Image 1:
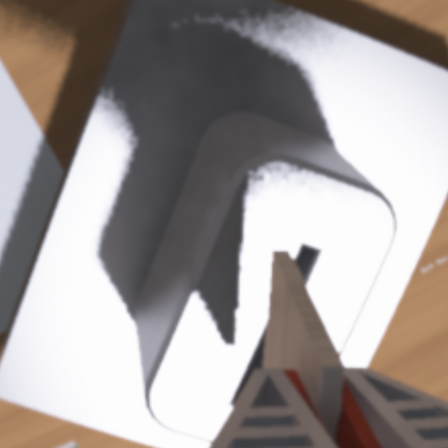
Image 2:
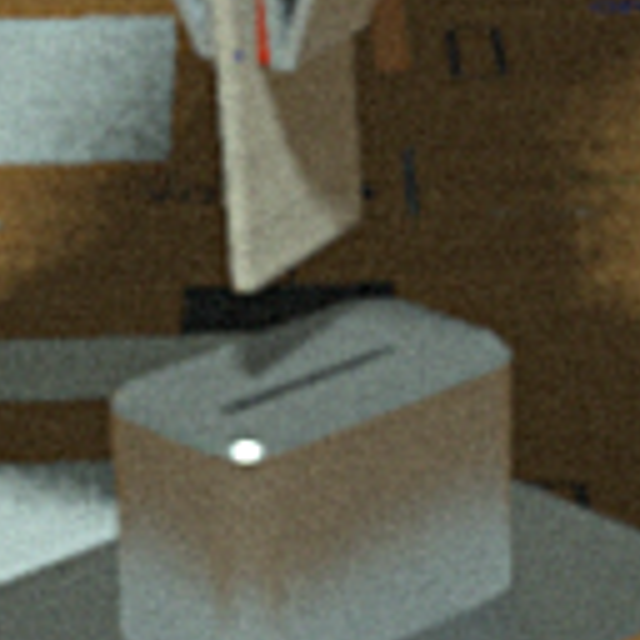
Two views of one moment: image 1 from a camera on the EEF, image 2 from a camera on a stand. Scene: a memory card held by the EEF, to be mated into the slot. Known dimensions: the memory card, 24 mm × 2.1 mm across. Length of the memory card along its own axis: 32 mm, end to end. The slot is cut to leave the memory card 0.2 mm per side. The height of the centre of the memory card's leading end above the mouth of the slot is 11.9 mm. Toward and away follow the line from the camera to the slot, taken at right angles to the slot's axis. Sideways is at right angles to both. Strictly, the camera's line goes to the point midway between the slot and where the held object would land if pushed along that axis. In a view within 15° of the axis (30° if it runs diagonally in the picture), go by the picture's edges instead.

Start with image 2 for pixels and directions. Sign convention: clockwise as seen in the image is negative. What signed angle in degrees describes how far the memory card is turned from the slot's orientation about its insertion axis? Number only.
19
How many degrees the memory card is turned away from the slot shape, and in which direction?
19° counterclockwise
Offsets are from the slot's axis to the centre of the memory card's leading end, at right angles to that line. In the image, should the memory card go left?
No
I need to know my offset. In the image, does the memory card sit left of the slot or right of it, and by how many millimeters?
Left of it, 0.7 mm
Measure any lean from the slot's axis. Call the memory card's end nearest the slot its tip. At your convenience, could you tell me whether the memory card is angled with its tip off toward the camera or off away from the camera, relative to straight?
Toward
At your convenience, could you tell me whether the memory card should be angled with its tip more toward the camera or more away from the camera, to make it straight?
Away
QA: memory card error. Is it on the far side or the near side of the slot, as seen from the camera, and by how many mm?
Far side, 4.4 mm
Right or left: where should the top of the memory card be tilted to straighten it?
right
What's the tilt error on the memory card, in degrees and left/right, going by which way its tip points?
2° right
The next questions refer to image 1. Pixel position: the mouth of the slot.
(274, 329)
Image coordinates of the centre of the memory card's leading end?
(273, 343)
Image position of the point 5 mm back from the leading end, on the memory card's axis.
(278, 361)
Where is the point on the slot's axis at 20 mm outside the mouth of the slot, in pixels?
(306, 400)
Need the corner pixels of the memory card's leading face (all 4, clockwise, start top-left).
(271, 249), (288, 249), (273, 430), (257, 430)
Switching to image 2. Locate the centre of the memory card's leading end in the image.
(299, 254)
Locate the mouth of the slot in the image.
(309, 376)
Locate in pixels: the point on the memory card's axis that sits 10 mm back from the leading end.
(293, 162)
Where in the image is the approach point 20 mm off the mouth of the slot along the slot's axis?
(304, 195)
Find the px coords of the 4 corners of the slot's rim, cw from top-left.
(215, 405), (385, 341), (401, 347), (230, 411)
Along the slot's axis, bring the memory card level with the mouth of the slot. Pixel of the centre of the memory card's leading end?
(302, 359)
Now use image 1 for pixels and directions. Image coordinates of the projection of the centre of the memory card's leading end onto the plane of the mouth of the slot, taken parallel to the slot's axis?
(256, 305)
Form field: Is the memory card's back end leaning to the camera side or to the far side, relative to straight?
The back end leans 2° to the camera side.
